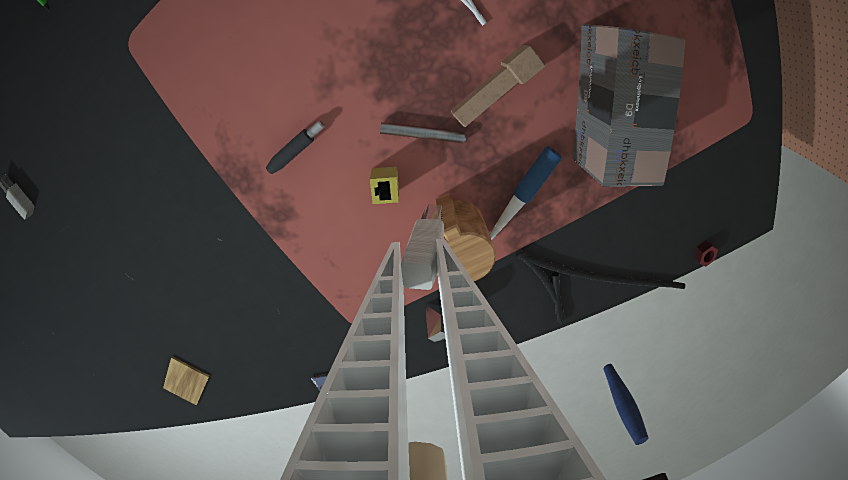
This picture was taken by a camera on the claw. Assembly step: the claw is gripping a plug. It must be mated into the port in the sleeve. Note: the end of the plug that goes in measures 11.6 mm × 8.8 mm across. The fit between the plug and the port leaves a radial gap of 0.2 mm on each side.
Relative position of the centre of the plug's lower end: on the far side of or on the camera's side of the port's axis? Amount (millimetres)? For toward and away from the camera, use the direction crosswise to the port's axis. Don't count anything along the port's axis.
camera's side, 3.5 mm

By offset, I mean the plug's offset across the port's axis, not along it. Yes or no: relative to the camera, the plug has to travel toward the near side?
No

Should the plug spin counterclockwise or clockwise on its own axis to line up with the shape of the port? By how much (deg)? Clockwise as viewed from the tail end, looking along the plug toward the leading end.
0 degrees

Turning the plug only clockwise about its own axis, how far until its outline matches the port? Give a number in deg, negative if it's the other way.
0

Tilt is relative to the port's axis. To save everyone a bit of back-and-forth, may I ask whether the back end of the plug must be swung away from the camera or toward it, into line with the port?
Toward

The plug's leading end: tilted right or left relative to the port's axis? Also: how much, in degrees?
right, 13 degrees

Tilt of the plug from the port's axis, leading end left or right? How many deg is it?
right, 13 degrees

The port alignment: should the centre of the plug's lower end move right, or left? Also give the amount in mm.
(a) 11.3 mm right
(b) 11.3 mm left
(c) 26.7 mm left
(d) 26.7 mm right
c

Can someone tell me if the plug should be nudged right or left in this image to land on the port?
It should be nudged left.

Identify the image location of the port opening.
(384, 190)

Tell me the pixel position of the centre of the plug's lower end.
(435, 214)

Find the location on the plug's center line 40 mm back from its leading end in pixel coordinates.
(420, 265)

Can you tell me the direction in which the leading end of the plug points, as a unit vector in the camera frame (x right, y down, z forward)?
[0.18, -0.56, 0.81]

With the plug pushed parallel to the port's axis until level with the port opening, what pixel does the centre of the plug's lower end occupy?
(430, 183)

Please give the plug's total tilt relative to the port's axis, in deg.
14 degrees
